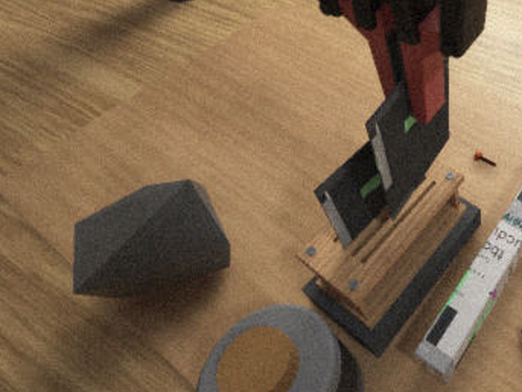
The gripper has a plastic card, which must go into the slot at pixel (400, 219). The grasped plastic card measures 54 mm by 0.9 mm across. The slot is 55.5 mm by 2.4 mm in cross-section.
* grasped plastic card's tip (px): [422, 177]
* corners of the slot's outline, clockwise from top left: [432, 180], [436, 182], [363, 264], [359, 261]
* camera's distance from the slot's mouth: 24.3 cm
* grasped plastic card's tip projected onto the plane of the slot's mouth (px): [425, 190]

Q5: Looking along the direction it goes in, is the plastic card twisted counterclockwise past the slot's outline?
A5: Yes.

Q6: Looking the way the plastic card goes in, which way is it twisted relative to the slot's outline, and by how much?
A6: Counterclockwise, 8°

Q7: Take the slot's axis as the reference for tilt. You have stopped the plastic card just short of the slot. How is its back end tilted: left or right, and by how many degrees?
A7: Right, 2°

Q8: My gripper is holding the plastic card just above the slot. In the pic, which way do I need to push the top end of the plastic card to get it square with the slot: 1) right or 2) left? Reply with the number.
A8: 2

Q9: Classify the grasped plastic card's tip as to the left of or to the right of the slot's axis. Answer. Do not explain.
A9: right

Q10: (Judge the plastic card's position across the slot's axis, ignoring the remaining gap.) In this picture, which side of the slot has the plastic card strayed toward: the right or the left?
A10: It has strayed toward the right.

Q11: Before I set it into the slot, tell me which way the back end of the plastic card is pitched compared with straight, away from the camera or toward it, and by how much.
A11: Toward the camera by 8°

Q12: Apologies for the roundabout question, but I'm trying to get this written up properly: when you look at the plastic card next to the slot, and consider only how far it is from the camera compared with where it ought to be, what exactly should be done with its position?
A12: Move it closer to the camera
